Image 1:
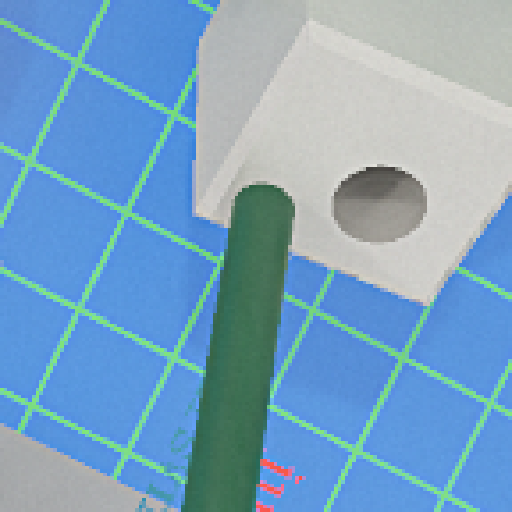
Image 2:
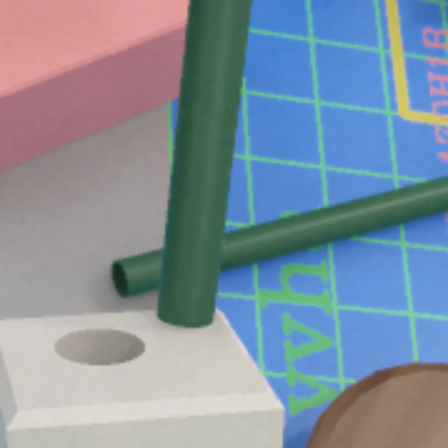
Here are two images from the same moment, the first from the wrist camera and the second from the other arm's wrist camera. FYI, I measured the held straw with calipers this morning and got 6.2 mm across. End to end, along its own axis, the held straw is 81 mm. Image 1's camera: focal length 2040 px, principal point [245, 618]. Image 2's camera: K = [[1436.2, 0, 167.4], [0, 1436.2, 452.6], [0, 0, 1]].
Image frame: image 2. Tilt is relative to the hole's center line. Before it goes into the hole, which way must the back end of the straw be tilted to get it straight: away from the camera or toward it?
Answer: The back end must be tilted 3° toward the camera.
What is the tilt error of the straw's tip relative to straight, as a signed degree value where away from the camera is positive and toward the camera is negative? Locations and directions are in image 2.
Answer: -3°
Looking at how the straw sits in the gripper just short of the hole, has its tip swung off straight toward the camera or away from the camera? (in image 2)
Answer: Its tip has swung 3° toward the camera.
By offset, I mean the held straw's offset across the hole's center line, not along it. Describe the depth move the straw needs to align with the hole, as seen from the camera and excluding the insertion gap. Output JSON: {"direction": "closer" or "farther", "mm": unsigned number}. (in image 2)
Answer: {"direction": "closer", "mm": 7.1}
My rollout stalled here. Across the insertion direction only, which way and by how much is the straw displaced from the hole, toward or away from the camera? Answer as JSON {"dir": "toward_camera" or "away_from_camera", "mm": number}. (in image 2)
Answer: {"dir": "away_from_camera", "mm": 7.1}
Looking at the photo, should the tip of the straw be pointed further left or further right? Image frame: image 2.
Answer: It should be pointed further right.
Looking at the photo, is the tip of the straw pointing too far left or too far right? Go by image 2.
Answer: It's pointing too far left.
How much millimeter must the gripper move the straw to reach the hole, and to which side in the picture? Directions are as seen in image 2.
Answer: 8.8 mm to the left
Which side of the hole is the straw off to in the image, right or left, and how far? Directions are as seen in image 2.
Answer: Right, 8.8 mm
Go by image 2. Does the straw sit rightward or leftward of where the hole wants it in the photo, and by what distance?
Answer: Rightward, 8.8 mm
